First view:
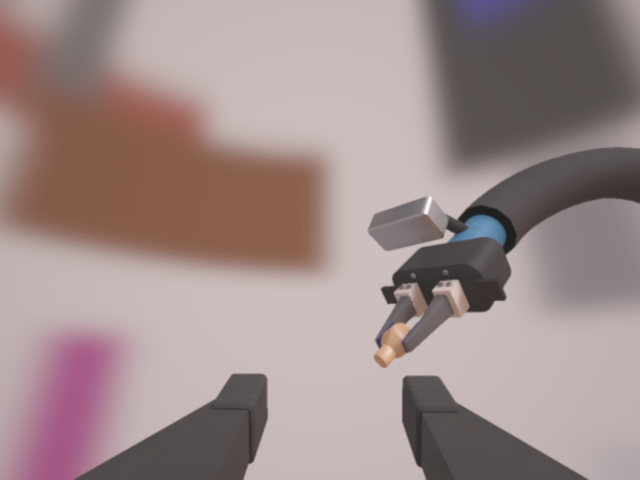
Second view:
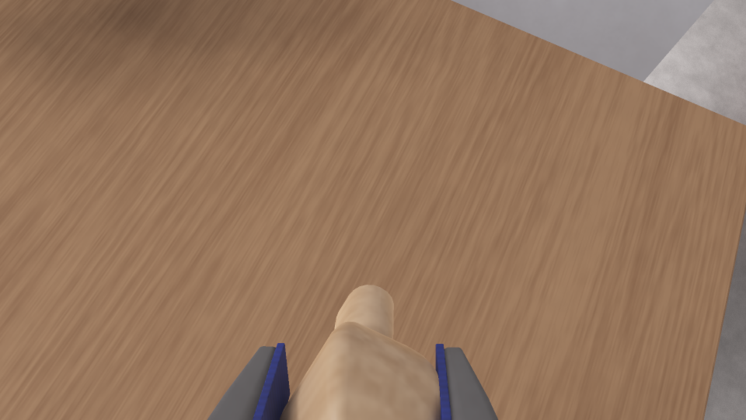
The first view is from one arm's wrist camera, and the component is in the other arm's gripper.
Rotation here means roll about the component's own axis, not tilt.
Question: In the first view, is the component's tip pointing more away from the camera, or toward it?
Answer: Toward
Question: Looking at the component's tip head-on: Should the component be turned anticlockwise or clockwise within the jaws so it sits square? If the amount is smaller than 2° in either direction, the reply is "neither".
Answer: Clockwise
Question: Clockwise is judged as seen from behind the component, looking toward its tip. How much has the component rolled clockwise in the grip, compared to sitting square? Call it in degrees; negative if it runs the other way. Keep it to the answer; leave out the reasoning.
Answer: +30.1
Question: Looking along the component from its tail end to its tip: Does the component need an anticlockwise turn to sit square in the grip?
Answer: Yes
